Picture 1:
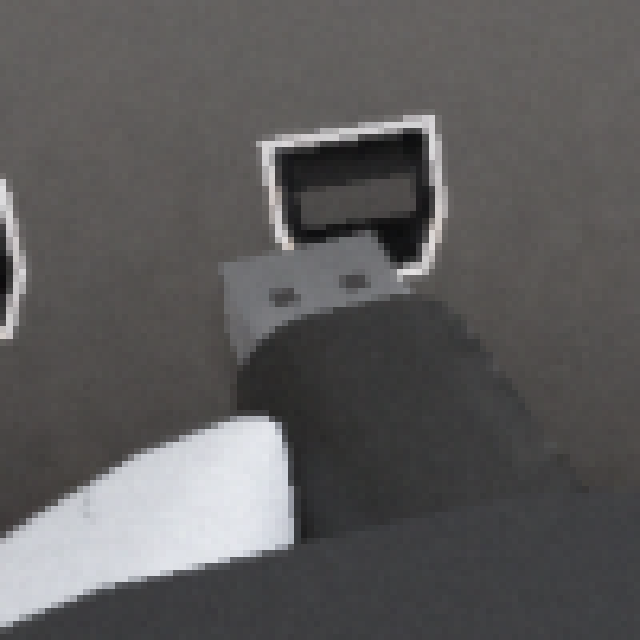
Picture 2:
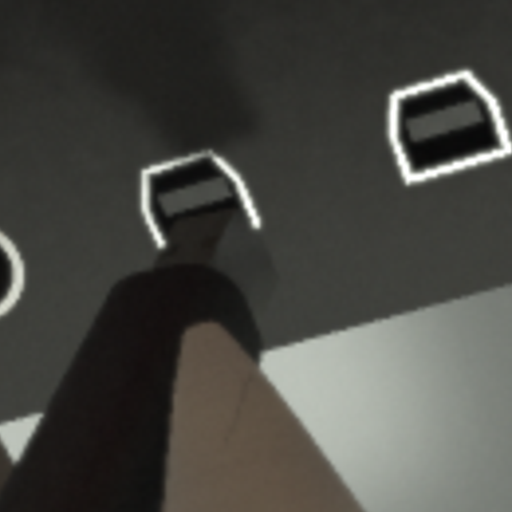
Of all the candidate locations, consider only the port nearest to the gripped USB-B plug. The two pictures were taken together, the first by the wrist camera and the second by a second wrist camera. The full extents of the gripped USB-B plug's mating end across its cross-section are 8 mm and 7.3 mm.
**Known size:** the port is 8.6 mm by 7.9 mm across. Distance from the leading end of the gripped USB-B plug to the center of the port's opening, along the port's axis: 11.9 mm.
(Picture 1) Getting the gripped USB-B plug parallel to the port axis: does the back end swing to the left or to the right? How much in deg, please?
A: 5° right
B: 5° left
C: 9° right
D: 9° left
D

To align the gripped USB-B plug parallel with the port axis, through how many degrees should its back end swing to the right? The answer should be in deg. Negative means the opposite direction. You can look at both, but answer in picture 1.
-9

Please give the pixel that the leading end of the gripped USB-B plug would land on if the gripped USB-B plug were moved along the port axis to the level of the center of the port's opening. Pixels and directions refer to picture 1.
(291, 238)

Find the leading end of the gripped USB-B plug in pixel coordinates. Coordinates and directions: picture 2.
(221, 249)

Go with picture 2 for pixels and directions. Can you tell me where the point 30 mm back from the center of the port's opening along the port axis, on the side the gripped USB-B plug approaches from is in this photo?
(167, 401)

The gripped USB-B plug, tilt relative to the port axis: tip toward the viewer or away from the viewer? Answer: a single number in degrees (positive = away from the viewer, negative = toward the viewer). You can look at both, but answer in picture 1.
-6

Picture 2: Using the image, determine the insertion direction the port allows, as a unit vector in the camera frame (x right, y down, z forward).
[0.07, -0.59, 0.81]

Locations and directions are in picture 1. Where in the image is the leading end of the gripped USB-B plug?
(303, 311)

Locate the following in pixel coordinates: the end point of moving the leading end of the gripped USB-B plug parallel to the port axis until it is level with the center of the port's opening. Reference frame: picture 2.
(229, 177)

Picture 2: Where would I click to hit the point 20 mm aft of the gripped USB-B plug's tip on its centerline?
(159, 382)

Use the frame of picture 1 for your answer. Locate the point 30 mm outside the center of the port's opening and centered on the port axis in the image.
(407, 410)

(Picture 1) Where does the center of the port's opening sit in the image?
(358, 206)

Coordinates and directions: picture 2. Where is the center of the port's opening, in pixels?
(193, 200)

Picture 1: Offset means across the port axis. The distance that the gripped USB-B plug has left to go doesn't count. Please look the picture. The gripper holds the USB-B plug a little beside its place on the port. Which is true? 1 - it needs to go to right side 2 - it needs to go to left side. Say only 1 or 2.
1

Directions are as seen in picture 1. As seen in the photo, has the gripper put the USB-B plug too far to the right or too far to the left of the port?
It has put it too far to the left.

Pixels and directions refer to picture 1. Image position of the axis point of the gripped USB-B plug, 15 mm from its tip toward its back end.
(376, 439)

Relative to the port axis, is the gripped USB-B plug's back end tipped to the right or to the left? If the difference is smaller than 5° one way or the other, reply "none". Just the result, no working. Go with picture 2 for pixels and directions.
left
